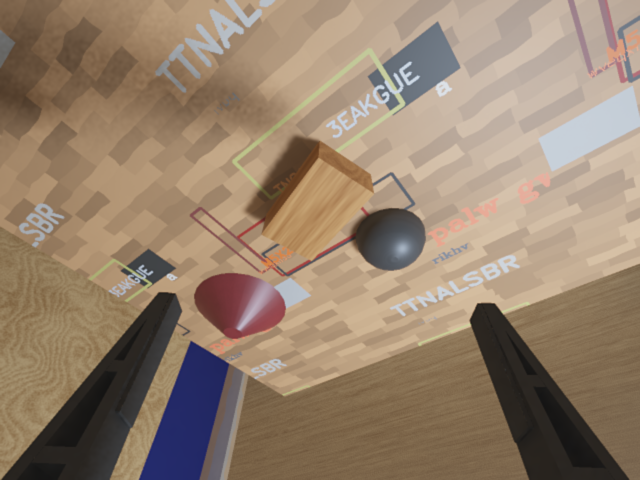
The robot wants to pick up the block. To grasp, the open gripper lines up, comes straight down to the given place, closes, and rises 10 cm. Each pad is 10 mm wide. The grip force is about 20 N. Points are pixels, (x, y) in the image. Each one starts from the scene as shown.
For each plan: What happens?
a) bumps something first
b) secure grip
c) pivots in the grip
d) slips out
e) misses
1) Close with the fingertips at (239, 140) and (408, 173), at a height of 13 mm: d
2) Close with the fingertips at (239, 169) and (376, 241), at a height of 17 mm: a
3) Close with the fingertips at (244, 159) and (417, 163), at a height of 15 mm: d
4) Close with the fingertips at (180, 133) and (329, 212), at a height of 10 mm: a
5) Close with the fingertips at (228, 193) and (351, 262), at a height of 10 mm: b
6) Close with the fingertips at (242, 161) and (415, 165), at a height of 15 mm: d
